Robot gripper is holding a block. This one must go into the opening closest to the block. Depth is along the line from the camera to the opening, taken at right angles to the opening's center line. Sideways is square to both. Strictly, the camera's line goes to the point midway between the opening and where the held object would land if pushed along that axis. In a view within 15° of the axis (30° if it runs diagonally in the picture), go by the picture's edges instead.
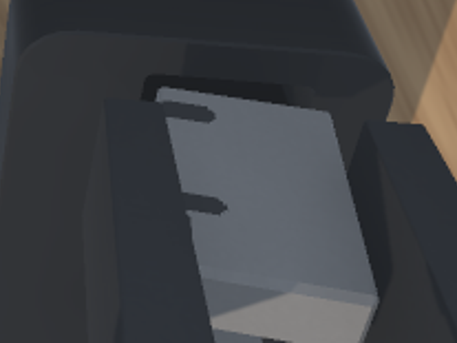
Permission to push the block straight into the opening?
Not yet. Swing the block's tail end 5.5 degrees right and 2.1 degrees away from the camera, pivoting on its leading end. Move the block 1 mm left and 3 mm away from the camera. Then push it straight in.
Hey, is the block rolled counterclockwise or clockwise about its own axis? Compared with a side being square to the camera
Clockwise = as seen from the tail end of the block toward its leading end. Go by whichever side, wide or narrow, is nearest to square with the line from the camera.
Clockwise
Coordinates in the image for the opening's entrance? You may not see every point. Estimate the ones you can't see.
(223, 108)
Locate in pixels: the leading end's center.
(236, 121)
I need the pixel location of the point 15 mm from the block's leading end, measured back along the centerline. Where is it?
(253, 226)
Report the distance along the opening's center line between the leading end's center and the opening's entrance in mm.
5 mm
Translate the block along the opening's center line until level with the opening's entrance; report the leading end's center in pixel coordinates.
(227, 90)
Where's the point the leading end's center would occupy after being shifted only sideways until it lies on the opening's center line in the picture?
(232, 140)
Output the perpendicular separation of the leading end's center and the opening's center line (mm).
3
